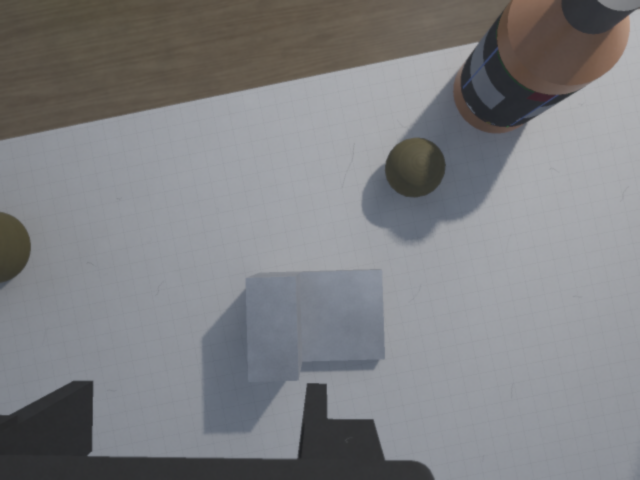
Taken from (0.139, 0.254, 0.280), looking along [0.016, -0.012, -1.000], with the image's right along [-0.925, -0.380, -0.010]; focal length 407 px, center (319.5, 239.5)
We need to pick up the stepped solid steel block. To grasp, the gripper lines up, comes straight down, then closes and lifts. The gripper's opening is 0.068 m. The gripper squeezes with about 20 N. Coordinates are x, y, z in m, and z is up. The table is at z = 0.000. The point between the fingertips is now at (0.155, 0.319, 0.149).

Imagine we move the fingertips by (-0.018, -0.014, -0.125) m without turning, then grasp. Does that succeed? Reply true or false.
true

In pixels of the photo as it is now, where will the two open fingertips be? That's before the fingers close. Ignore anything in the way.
(241, 323) and (349, 324)

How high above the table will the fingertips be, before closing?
0.024 m

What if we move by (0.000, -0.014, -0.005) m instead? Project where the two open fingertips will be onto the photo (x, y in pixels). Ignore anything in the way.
(120, 369) and (323, 371)

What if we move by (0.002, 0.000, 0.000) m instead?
(89, 411) and (300, 414)

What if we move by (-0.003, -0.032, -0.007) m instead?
(150, 321) and (351, 323)
